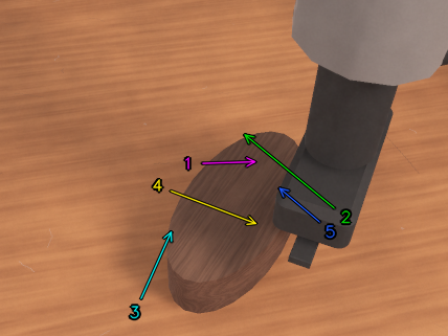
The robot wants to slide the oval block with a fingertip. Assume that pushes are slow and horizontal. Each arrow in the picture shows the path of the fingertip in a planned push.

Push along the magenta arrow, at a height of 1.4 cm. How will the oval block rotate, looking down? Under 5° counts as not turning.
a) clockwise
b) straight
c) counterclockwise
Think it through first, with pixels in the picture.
The push goes from (202, 163) to (255, 161).
In the picture, it goes mostly right.
The center of mass is at (237, 216). Projected to the push's height, it's at (236, 221).
The push's line passes above the center of mass.
Pushing right, above the center of mass, turns it clockwise.
Answer: a
